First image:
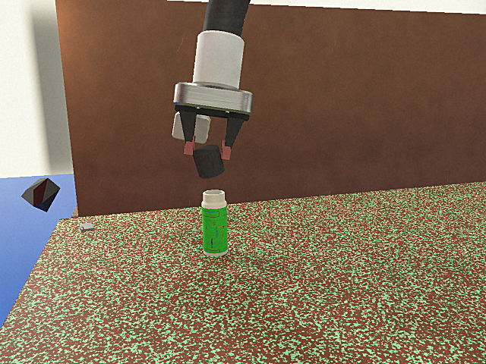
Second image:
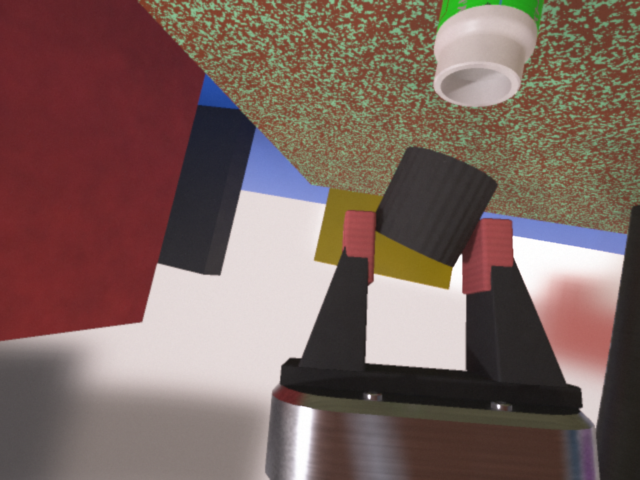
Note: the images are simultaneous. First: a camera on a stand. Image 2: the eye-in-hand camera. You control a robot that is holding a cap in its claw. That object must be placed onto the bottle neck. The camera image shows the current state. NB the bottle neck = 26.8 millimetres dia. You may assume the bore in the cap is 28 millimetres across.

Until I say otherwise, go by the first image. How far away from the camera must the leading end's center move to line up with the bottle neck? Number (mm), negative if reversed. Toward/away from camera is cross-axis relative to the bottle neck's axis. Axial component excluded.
5.1

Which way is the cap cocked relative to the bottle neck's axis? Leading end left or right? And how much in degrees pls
13 degrees right

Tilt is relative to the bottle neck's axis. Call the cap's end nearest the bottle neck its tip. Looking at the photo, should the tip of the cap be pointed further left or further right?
It should be pointed further left.

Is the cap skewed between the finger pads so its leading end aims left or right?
right

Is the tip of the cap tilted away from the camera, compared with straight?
Yes

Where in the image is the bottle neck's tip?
(213, 192)

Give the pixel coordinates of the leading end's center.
(211, 172)

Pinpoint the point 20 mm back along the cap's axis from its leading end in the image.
(207, 157)

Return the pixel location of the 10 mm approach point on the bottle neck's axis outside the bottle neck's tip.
(213, 184)

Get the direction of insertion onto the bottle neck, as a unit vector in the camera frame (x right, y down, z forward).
[0.01, 0.98, 0.22]

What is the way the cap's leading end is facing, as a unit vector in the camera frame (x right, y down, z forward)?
[0.23, 0.88, 0.42]

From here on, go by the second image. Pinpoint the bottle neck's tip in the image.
(474, 87)

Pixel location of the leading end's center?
(450, 167)

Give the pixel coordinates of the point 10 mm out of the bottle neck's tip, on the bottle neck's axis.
(469, 116)

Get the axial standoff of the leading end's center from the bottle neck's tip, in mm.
26.4

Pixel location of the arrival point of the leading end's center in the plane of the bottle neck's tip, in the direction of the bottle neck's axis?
(464, 94)

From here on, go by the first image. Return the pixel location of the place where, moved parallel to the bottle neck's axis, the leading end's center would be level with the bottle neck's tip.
(212, 193)

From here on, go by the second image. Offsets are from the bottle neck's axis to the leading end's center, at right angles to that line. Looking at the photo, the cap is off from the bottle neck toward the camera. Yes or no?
No

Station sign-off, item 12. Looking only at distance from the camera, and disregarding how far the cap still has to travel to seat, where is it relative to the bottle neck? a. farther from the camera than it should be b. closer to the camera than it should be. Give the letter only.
a
